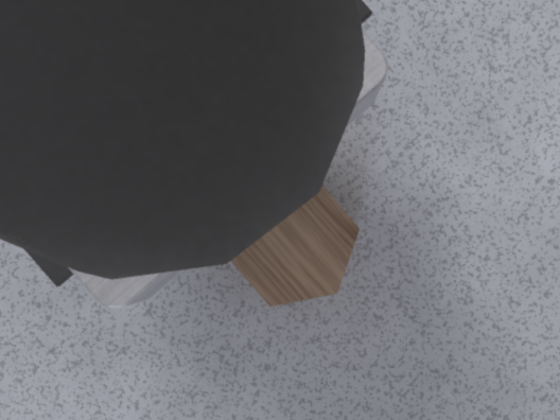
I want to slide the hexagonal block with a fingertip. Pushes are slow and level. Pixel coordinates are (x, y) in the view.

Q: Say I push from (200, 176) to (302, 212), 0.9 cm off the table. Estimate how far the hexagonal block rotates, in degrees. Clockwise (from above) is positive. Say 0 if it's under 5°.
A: 33
